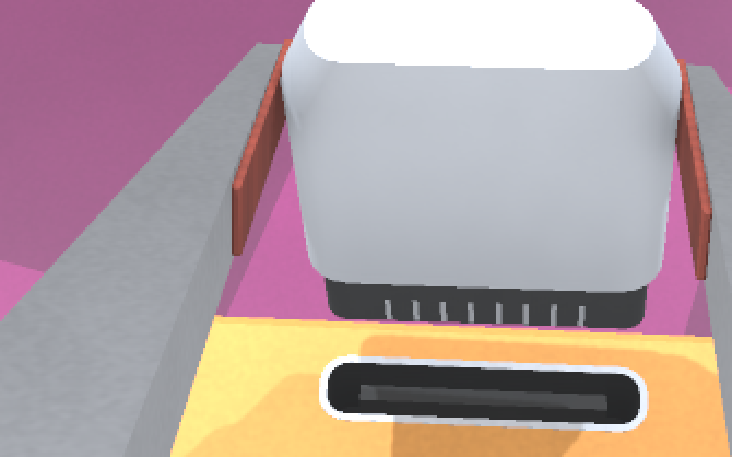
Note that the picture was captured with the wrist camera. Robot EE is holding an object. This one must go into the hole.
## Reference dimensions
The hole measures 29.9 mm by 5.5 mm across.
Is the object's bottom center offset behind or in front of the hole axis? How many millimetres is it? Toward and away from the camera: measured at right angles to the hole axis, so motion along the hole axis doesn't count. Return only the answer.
5 mm behind

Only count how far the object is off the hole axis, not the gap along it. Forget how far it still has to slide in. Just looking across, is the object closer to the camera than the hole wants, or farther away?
farther away

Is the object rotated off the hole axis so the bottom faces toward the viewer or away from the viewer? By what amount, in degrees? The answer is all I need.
0.0 degrees

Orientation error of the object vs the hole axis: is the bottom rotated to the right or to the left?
right

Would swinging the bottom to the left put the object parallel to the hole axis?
yes
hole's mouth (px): [483, 393]
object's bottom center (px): [486, 301]
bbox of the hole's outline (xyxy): [327, 362, 640, 424]
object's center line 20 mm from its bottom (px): [483, 179]
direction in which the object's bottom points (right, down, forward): [0.02, 0.60, 0.80]
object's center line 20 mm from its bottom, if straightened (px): [491, 179]
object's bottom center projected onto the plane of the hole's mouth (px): [484, 346]
